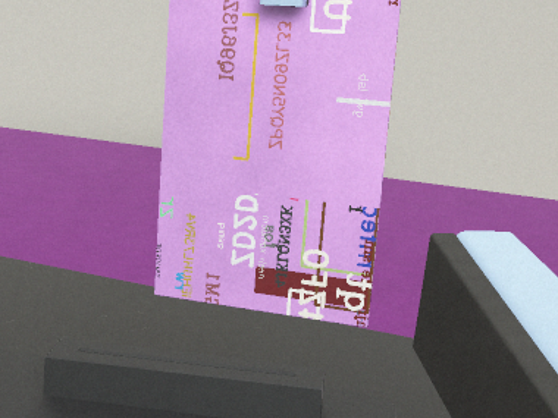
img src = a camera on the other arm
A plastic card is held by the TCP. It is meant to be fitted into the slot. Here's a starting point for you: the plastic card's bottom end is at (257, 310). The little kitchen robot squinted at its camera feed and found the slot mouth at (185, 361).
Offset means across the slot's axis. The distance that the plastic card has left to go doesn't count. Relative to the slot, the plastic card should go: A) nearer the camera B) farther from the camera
B
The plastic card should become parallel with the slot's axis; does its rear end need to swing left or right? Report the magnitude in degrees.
right, 0.3°
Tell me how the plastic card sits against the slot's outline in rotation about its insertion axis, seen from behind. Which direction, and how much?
Clockwise, 9.2 degrees
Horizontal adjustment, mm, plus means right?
-17.2 mm
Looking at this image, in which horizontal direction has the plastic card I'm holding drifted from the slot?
To the right.
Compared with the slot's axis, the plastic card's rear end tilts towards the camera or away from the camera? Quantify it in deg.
towards, 2.7°
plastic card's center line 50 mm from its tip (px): (272, 111)
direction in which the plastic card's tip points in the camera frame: [-0.02, 0.96, 0.28]
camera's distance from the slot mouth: 32.7 cm
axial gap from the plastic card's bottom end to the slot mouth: 16.1 mm
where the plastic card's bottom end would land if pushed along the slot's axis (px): (252, 371)
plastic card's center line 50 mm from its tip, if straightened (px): (273, 110)
